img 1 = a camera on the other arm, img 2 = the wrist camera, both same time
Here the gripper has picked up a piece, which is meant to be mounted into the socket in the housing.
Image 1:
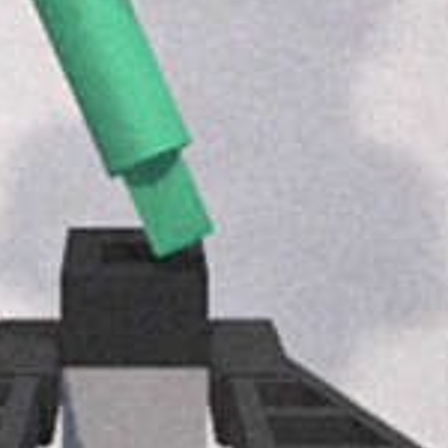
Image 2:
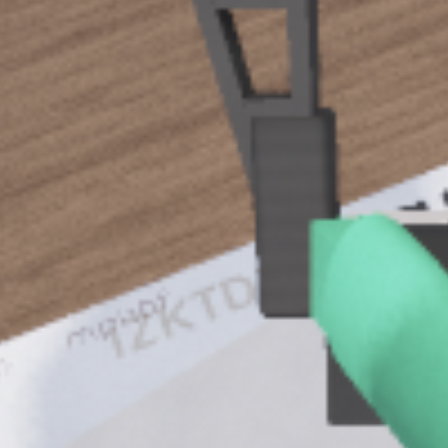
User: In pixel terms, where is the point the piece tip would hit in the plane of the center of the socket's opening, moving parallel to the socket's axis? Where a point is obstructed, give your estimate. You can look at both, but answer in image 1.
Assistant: (186, 267)
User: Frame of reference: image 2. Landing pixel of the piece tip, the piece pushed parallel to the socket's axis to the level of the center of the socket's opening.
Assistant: (346, 260)
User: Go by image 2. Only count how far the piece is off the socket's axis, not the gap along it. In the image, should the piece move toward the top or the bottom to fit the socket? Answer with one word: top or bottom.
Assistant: bottom
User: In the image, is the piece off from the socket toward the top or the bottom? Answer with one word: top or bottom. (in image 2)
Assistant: top
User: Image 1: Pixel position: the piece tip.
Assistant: (186, 243)
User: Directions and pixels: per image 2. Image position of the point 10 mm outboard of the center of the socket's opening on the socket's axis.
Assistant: (395, 346)
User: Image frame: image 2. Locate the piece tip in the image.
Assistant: (342, 264)
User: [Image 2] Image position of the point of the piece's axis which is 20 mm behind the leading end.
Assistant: (400, 331)
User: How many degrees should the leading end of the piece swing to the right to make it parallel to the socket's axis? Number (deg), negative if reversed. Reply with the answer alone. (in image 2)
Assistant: 23.8
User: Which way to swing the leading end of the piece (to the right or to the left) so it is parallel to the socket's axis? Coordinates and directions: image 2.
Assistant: right
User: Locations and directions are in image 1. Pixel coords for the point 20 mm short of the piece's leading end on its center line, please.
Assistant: (120, 92)
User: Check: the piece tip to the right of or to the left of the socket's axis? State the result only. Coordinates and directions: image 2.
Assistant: left
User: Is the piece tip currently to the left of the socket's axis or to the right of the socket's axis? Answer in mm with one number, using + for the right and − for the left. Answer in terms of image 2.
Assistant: -6.5
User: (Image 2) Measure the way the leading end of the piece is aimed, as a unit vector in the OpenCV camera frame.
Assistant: [-0.41, -0.35, 0.84]
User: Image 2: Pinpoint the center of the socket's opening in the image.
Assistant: (404, 330)
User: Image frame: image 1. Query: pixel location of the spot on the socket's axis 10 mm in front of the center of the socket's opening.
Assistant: (134, 172)
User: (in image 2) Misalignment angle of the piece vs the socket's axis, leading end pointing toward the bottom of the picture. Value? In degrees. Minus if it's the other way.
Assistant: -13.4
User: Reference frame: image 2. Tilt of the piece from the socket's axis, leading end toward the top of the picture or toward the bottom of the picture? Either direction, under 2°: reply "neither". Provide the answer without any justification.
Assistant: up
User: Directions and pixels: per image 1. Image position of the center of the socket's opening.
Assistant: (134, 249)
